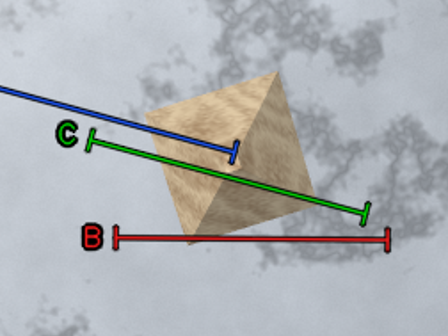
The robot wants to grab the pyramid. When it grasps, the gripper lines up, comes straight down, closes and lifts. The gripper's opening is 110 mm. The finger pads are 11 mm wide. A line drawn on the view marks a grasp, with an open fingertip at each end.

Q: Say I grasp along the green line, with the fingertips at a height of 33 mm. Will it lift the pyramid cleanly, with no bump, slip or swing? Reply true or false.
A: false
